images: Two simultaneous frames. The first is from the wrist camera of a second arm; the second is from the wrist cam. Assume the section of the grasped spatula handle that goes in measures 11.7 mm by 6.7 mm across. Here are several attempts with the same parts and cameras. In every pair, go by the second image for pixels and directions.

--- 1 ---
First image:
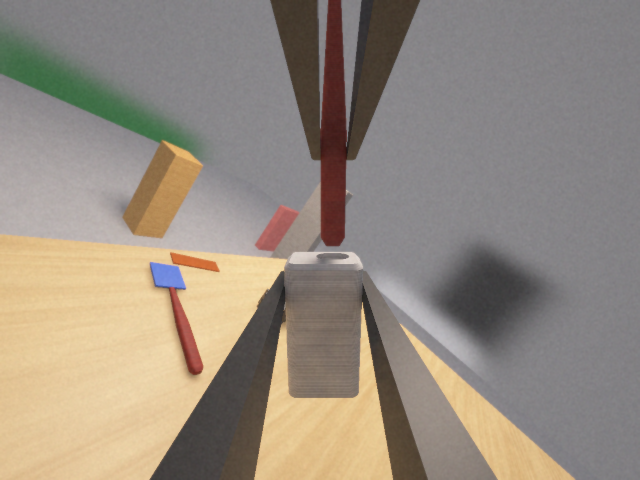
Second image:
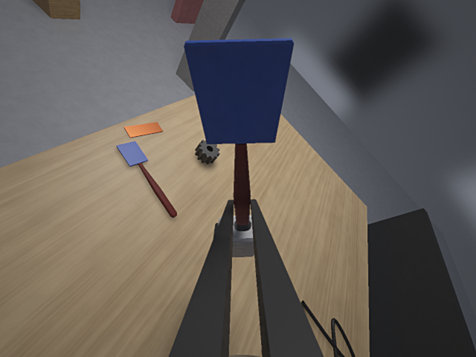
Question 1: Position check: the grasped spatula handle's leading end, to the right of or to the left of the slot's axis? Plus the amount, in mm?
0.0 mm
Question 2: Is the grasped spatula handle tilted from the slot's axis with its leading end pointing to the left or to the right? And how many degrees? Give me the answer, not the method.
0°
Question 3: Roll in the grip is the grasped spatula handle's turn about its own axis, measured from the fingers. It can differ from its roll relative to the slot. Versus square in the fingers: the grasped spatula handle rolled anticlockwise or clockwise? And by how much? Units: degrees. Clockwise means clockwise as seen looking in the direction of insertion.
0°
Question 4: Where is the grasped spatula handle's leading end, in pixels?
(242, 222)
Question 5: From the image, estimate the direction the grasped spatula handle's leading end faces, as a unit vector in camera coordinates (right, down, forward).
[0.02, 0.55, 0.84]

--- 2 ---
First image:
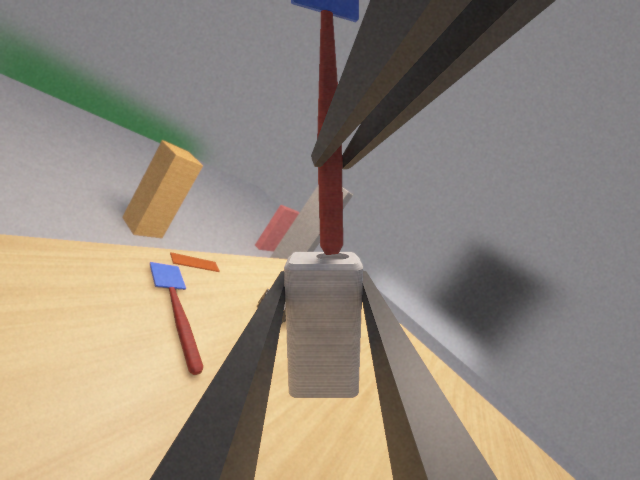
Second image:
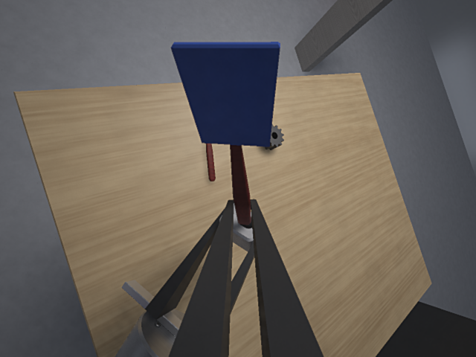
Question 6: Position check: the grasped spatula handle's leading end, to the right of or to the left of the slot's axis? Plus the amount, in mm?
left, 1.7 mm
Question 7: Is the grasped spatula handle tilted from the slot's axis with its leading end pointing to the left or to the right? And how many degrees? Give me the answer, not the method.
left, 1°
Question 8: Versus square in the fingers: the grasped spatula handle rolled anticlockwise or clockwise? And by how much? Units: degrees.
clockwise, 8°
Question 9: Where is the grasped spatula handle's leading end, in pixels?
(244, 222)
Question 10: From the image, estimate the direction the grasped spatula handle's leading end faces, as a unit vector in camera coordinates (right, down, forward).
[0.05, 0.54, 0.84]

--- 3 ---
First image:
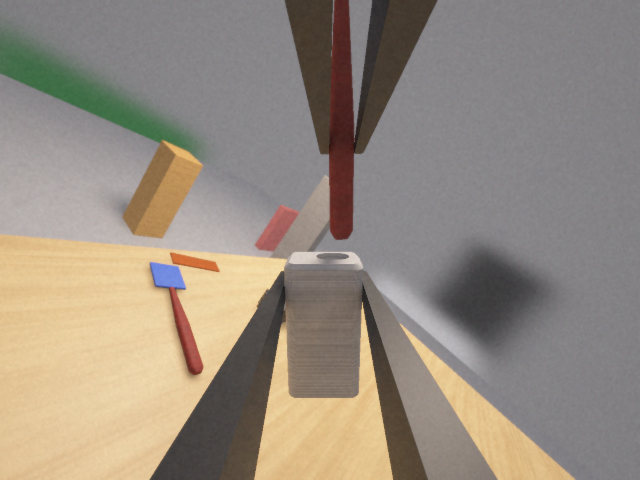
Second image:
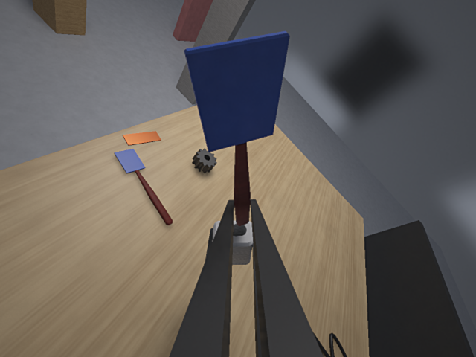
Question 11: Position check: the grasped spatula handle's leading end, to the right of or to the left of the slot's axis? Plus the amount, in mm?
right, 4.3 mm
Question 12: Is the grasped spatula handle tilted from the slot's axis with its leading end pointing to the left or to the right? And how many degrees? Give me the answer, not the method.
right, 1°
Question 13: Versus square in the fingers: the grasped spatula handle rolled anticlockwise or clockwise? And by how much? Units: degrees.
anticlockwise, 19°
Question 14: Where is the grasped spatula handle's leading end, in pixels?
(242, 222)
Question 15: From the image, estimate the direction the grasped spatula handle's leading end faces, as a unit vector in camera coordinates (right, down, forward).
[0.02, 0.55, 0.84]
